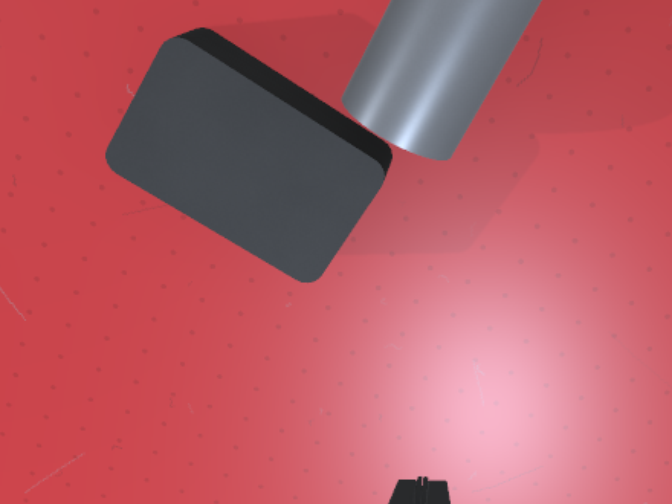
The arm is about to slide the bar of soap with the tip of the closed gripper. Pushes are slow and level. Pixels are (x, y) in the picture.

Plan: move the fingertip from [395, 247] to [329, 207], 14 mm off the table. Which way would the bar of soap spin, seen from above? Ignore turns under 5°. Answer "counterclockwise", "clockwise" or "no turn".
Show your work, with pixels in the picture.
In the picture, it goes mostly left.
The center of mass is at [255, 156]. Projected to the push's height, it's at [252, 159].
The push's line passes through the center of mass.
Pushing left, through the center of mass, slides it with almost no turn.
Answer: no turn
